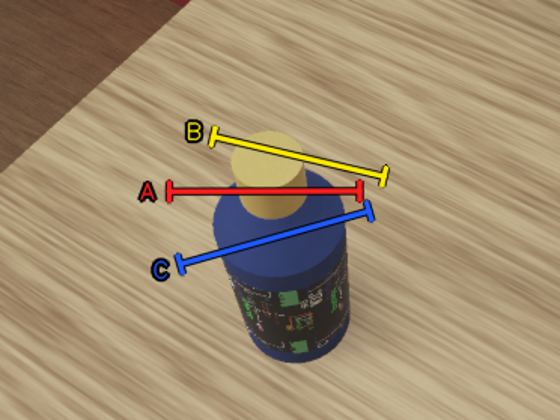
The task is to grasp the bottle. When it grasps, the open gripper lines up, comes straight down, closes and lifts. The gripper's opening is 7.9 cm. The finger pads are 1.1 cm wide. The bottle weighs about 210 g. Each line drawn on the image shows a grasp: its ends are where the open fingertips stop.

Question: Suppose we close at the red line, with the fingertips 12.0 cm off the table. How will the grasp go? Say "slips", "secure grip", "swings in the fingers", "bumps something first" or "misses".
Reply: secure grip
